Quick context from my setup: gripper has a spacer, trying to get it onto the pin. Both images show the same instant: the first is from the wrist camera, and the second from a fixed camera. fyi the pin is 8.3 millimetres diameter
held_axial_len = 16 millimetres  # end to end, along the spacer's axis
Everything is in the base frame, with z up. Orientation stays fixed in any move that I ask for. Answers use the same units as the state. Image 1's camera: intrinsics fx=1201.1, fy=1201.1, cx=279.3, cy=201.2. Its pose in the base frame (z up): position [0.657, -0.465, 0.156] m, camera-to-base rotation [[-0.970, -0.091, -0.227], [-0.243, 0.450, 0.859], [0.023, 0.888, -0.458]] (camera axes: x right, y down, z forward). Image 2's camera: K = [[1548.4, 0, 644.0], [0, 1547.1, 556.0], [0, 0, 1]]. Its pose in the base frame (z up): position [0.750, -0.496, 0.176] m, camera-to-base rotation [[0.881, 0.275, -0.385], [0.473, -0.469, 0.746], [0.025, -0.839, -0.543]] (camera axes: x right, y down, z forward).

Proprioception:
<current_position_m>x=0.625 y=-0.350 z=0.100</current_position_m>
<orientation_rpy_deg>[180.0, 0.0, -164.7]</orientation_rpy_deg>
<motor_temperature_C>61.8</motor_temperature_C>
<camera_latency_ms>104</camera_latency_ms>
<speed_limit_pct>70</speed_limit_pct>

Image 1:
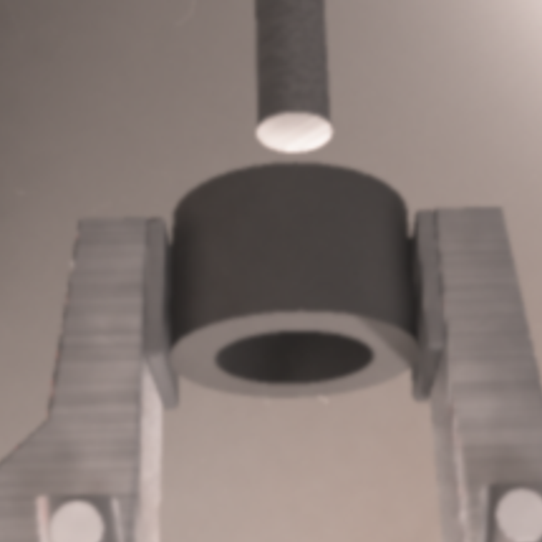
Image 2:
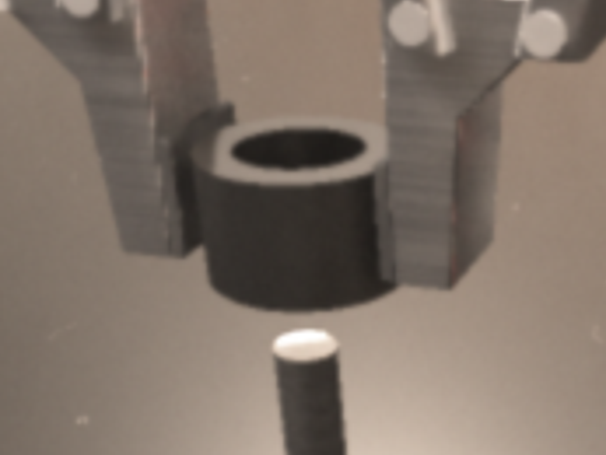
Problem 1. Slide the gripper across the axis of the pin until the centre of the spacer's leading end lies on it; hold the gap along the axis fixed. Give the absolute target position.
x=0.625 y=-0.353 z=0.100
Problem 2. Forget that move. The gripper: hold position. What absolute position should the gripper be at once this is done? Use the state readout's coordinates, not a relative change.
x=0.625 y=-0.350 z=0.100
